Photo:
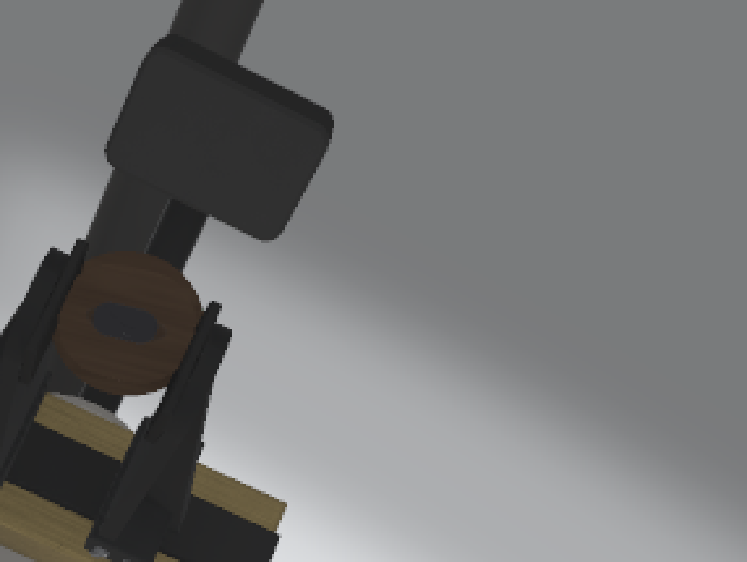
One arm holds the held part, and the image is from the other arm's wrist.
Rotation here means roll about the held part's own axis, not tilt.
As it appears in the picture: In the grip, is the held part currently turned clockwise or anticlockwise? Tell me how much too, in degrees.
11 degrees anticlockwise
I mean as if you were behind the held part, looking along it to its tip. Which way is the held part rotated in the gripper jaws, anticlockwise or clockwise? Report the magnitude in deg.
11 degrees clockwise
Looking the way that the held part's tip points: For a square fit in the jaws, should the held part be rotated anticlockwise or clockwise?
anticlockwise
